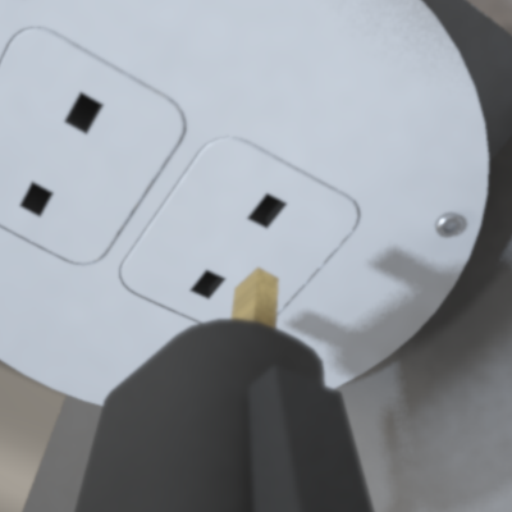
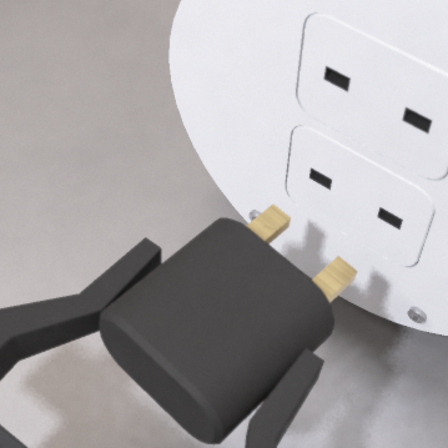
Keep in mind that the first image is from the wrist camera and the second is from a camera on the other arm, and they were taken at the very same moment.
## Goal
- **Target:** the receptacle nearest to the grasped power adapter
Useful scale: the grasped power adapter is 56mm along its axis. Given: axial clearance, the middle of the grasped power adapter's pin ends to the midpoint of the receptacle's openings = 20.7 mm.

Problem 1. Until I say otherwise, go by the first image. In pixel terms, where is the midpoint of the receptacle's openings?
(236, 249)
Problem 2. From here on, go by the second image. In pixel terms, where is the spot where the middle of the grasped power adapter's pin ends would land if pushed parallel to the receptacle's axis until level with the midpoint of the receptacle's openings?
(356, 189)
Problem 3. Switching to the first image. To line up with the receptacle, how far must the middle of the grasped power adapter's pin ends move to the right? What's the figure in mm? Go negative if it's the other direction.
3.3
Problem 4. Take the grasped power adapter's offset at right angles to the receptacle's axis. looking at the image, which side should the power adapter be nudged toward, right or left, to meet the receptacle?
right
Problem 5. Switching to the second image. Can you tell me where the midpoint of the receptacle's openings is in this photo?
(354, 198)
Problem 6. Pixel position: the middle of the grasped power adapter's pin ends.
(314, 240)
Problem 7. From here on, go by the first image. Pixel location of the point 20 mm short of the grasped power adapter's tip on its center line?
(203, 414)
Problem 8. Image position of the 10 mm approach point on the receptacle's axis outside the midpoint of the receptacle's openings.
(236, 283)
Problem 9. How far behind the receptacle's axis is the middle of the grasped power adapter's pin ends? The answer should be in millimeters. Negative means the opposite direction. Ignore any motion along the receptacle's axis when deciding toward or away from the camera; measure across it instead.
-2.2
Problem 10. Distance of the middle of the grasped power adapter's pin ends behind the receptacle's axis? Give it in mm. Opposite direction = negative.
-2.2
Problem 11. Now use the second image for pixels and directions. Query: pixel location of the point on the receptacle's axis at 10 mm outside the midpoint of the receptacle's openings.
(334, 222)
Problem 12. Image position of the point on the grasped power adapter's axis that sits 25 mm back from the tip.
(248, 298)
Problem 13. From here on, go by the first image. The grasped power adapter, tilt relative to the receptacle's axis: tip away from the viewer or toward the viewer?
toward
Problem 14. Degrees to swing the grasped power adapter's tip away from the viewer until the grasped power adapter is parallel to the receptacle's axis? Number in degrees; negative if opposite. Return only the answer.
4.5
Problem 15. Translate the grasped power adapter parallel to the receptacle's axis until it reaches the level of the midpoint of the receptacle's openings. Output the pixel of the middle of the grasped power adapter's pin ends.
(219, 241)
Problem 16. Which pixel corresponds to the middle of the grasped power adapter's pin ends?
(217, 315)
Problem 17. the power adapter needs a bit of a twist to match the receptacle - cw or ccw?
ccw
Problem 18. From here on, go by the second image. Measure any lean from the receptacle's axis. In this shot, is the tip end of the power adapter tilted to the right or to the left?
It's tilted to the right.
